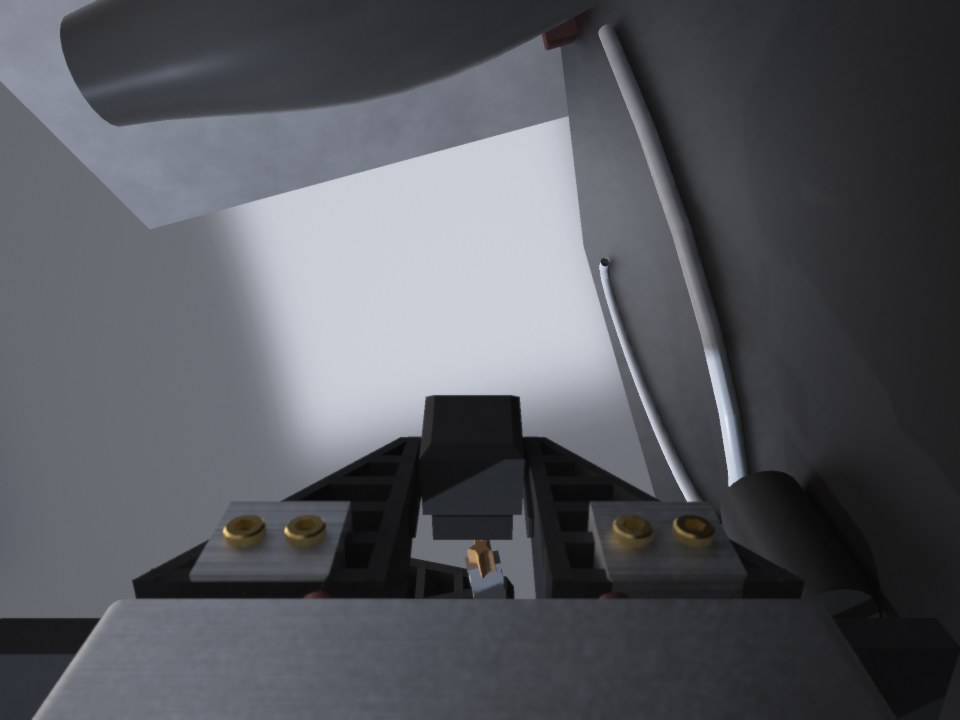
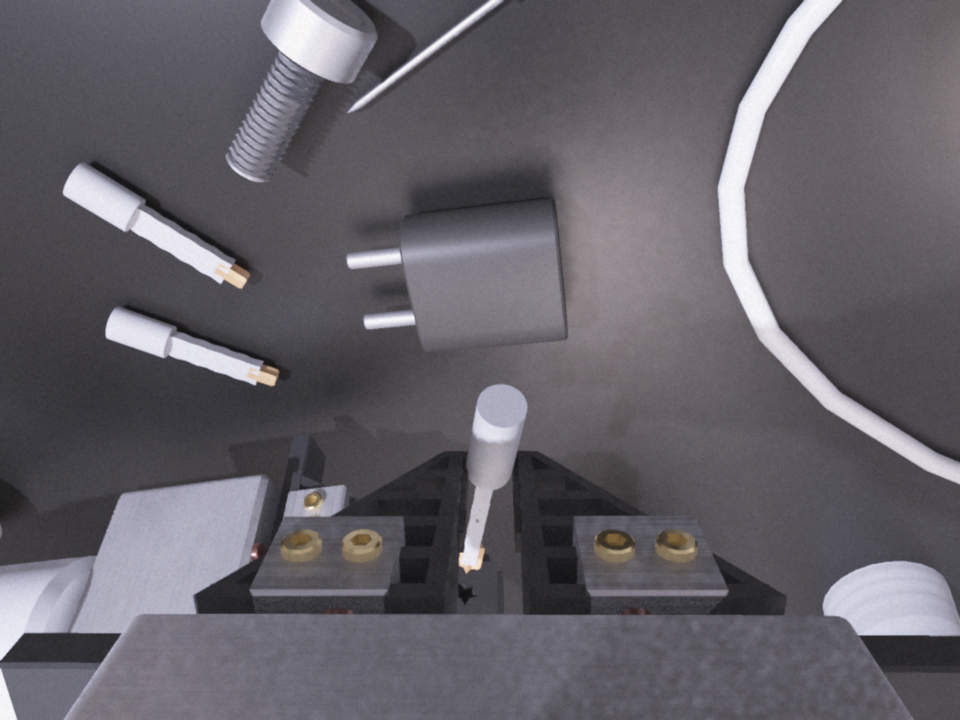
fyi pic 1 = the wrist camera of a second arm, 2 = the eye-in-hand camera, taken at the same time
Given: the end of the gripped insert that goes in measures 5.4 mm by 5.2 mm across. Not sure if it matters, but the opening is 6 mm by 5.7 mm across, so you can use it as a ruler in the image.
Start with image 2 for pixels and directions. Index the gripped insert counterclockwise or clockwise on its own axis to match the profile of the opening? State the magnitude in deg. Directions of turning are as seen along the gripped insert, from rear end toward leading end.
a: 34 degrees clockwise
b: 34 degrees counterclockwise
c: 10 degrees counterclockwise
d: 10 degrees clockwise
c

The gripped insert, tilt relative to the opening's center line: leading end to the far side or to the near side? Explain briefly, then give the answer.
Leading end at [468, 564]
50 mm back along its center line: [502, 406]
If it were straight, that would be at [458, 429]
The difference has a component of 22.7 px to the far side
At about 4.66 px/mm, that's 22.7 / 4.66 = 4.9 mm
Its rear end leans asin(4.9 / 50) = 6° that way, so its leading end points to the near side
Answer: Near side

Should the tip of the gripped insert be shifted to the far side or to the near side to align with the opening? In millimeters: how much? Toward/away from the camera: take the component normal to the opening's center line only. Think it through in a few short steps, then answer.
Image 2: leading end at [468, 564], opening at [465, 592]
Image 1: leading end at [479, 546], opening at [472, 511]
Let g be the gap along the axis, d the offset away from image 2's camera, and s the offset to the right in image 2
s ≈ 1.2 mm
In image 2 it looks 5.8 mm out along the axis: 0.41 g + 0.91 d - 0.01 s = 5.8
In image 1 it looks 7.2 mm out along the axis: 0.69 g + 0.08 d - 0.72 s = 7.2
Solving: g = 11.5 mm, d = 1.2 mm
Answer: 1.2 mm to the near side
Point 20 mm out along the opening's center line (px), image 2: [461, 551]
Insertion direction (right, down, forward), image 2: [0.02, 0.66, 0.75]
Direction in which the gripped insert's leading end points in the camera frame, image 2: [-0.13, 0.74, 0.66]
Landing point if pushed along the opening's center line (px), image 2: [469, 586]
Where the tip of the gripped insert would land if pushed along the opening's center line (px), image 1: [479, 507]

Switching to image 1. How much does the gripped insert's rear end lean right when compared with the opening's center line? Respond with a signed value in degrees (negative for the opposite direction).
7
